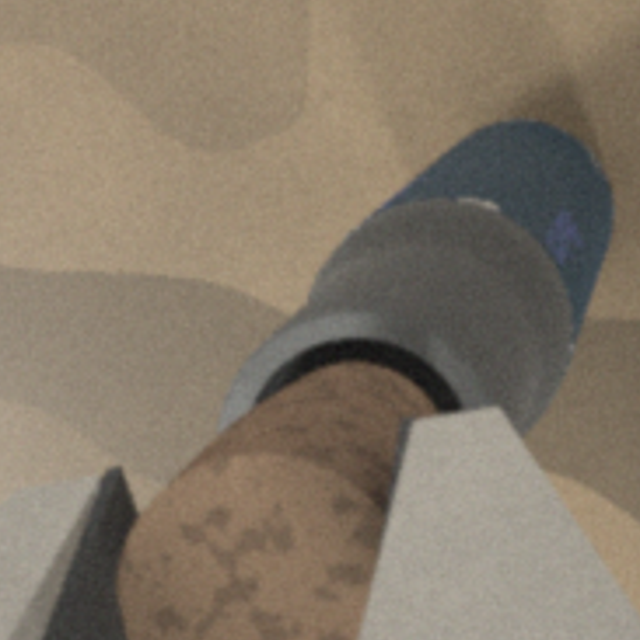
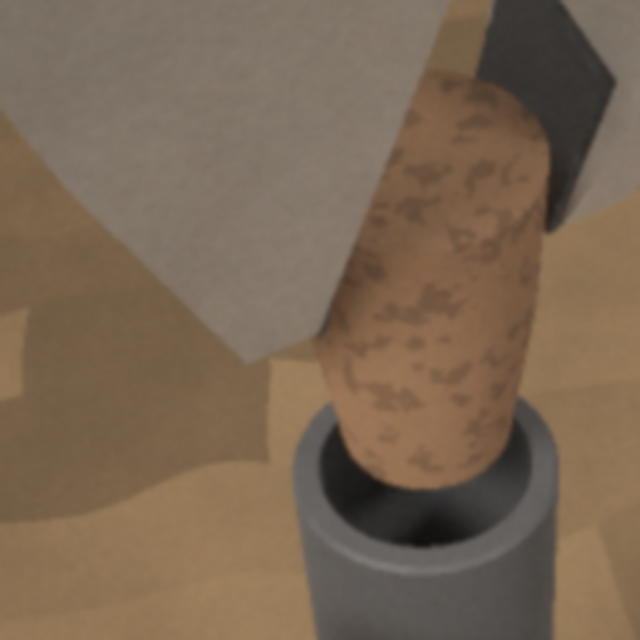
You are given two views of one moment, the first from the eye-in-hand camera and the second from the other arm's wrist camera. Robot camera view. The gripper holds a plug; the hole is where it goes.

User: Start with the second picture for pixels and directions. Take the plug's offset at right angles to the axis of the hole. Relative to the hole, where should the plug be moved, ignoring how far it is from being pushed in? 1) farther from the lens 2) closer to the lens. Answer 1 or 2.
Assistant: 2
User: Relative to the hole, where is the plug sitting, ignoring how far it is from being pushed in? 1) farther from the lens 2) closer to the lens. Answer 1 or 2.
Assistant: 1
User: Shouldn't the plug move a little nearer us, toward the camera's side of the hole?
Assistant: Yes
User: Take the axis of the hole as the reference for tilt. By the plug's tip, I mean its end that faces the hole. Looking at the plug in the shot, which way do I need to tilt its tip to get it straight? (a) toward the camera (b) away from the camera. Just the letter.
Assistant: a
